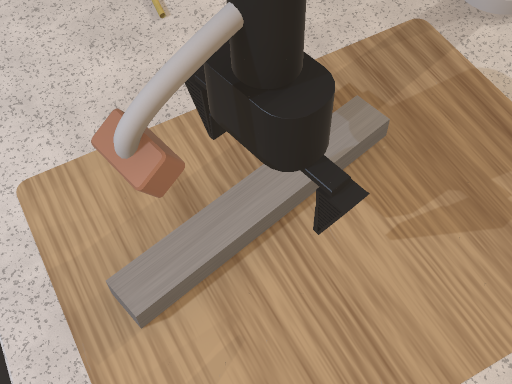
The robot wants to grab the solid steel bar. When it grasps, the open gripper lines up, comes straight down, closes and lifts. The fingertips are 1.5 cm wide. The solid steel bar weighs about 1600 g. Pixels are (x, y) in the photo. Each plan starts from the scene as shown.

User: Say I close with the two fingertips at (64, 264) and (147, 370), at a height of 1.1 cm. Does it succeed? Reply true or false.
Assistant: false

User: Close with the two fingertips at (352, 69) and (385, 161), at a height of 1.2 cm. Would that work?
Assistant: No.
